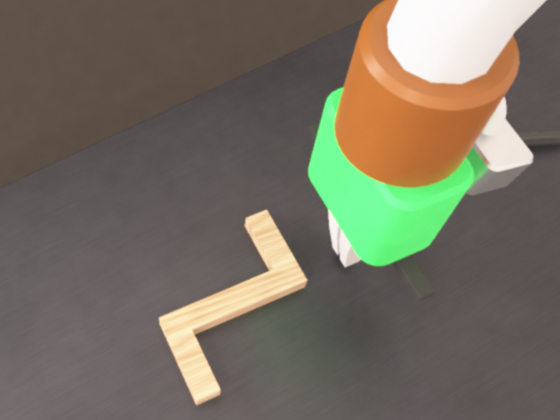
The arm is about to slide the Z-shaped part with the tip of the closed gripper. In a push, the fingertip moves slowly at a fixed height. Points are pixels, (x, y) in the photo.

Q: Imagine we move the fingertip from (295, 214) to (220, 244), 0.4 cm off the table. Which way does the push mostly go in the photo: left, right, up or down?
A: left

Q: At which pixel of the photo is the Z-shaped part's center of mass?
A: (233, 302)

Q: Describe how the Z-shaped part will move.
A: It slides, and turns counterclockwise by about 20° (seen from above).
